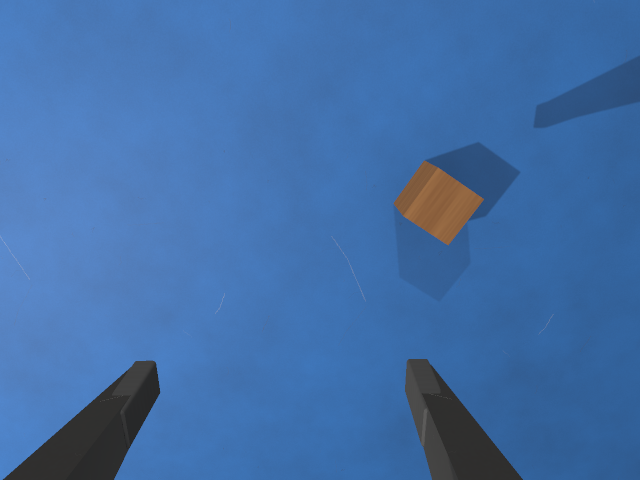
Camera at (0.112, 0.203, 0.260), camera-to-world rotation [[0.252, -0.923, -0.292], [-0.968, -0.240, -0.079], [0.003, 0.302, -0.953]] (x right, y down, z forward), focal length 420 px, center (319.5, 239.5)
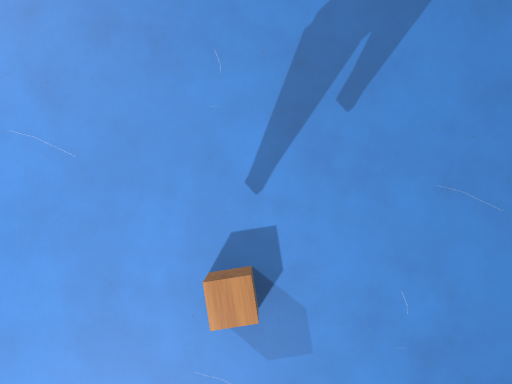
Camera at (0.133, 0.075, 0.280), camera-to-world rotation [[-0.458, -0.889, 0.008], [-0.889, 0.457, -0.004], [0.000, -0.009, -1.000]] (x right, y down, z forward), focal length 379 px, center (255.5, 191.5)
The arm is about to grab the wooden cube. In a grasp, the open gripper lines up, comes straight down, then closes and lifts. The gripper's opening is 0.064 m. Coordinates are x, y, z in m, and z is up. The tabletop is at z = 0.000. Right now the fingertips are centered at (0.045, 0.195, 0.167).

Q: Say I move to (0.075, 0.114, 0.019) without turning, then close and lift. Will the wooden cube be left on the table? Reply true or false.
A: false

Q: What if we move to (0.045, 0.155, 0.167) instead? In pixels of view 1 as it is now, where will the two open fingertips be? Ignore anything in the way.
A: (307, 408) and (547, 407)

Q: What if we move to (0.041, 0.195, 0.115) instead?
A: (207, 302) and (374, 301)

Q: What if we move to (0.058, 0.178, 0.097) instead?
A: (266, 257) and (422, 256)

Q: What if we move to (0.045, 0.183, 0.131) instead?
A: (232, 319) and (418, 318)

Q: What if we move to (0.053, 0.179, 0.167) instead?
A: (227, 365) and (476, 364)

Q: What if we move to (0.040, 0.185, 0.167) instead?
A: (195, 402) and (436, 401)

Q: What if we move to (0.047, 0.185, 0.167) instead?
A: (200, 379) and (446, 377)
